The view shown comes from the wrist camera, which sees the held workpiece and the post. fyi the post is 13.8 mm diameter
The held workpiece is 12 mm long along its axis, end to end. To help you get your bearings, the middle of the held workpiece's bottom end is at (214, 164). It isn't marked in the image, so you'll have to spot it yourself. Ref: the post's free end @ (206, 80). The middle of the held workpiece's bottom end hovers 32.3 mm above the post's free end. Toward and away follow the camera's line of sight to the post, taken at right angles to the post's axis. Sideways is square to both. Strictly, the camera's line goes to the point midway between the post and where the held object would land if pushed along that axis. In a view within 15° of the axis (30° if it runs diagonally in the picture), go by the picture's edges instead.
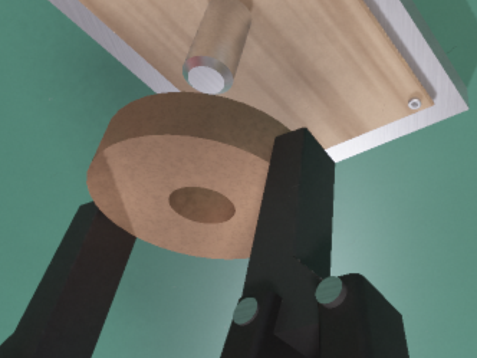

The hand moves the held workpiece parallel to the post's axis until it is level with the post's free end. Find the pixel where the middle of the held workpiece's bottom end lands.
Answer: (239, 78)
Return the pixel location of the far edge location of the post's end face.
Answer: (202, 92)
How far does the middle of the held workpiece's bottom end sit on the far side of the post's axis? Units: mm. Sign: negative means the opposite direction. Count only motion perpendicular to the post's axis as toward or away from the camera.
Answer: -5.0
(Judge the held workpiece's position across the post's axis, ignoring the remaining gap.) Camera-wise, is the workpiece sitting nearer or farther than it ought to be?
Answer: nearer
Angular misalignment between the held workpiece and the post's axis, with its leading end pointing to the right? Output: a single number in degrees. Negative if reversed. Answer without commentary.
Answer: -1
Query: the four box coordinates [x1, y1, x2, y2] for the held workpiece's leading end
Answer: [105, 91, 314, 219]
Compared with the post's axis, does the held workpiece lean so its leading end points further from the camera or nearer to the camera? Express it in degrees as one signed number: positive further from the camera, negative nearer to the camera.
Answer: -3
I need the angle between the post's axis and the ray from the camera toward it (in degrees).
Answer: 43°
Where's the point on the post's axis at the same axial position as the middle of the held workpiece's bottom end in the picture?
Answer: (175, 166)
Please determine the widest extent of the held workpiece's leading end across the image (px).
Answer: 212 px
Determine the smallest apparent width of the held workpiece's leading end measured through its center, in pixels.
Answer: 121 px
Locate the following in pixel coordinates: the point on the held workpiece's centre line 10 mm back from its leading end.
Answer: (204, 197)
